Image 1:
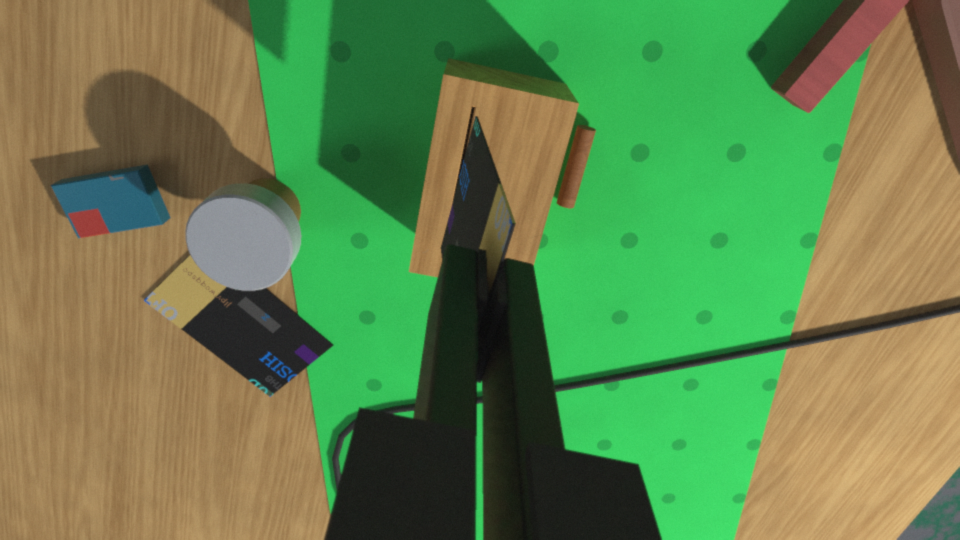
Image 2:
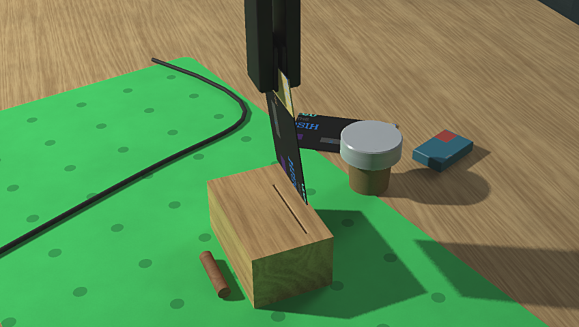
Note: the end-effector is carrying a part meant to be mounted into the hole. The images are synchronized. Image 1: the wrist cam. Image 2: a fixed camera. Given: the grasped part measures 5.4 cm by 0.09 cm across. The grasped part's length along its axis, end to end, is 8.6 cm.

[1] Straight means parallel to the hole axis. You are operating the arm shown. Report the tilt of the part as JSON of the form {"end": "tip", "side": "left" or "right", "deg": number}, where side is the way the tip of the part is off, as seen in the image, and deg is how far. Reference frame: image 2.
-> {"end": "tip", "side": "right", "deg": 7}
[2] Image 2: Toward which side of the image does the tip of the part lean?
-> Right
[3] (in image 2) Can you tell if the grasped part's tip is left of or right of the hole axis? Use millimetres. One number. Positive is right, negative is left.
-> +1.5
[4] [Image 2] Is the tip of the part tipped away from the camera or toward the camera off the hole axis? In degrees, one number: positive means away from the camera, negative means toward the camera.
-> +1
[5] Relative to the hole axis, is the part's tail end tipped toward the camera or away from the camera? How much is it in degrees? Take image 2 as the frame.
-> toward, 1°
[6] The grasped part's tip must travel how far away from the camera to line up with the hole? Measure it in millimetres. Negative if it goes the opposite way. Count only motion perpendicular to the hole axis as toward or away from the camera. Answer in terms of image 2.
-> +2.1
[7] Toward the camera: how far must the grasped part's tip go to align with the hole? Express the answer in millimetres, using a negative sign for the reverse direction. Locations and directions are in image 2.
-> -2.1
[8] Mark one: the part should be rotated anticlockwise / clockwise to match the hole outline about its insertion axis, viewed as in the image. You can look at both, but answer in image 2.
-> anticlockwise
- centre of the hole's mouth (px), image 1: [460, 172]
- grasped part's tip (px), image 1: [458, 185]
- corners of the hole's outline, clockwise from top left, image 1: [471, 109], [474, 110], [449, 230], [447, 229]
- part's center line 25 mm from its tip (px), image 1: [463, 214]
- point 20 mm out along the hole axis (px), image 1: [458, 189]
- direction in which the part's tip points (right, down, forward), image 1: [-0.11, -0.51, 0.86]
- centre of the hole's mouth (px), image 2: [289, 207]
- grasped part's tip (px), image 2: [291, 181]
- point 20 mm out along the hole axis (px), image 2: [289, 182]
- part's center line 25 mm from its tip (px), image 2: [286, 148]
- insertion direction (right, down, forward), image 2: [0.01, 0.82, 0.57]
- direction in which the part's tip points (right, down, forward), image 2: [0.13, 0.81, 0.58]
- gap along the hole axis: 22.7 mm
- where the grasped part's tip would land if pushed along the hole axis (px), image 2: [291, 209]
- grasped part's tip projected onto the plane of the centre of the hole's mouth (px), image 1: [459, 166]
